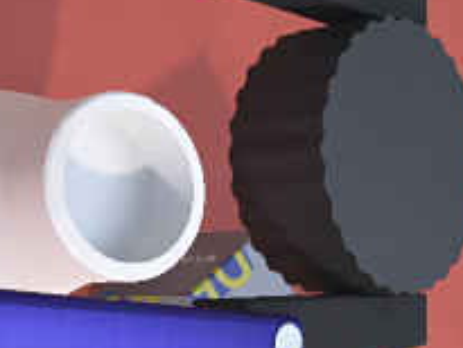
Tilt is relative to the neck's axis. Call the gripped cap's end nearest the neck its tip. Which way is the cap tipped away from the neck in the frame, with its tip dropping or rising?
rising
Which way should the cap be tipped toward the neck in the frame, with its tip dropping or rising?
dropping
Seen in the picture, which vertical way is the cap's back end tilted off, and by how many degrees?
Down, 2.3°
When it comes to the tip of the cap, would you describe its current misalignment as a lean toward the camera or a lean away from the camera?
Toward
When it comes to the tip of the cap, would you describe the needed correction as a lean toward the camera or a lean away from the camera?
Away
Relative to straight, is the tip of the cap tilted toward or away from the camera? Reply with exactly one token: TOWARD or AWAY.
TOWARD
